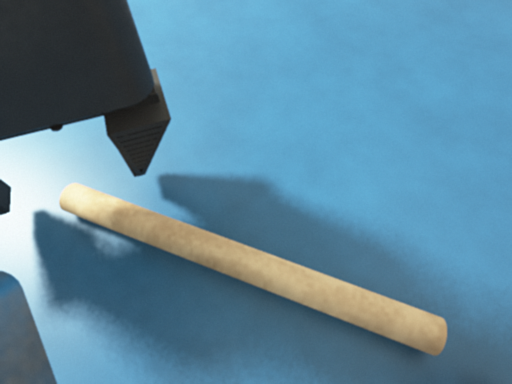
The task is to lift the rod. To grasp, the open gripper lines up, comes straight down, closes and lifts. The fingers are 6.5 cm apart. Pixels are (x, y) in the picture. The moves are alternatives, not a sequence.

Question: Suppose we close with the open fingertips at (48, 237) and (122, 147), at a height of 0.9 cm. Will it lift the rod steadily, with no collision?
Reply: Yes.

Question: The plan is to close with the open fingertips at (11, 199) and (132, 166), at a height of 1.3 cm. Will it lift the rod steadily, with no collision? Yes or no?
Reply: No

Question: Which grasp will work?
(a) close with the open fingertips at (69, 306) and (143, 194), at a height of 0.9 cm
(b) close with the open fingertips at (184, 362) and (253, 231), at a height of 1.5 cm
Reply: (a)

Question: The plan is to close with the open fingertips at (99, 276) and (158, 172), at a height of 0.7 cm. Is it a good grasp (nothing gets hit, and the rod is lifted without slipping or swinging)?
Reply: Yes.

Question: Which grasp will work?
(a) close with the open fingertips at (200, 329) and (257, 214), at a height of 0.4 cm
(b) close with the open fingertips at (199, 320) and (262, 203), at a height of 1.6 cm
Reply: (a)

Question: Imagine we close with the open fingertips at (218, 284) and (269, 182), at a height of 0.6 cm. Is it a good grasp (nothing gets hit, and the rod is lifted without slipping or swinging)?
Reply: Yes.

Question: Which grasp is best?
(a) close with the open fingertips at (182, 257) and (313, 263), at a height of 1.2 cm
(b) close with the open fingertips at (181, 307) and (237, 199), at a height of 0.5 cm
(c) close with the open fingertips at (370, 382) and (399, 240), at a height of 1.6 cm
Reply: (b)
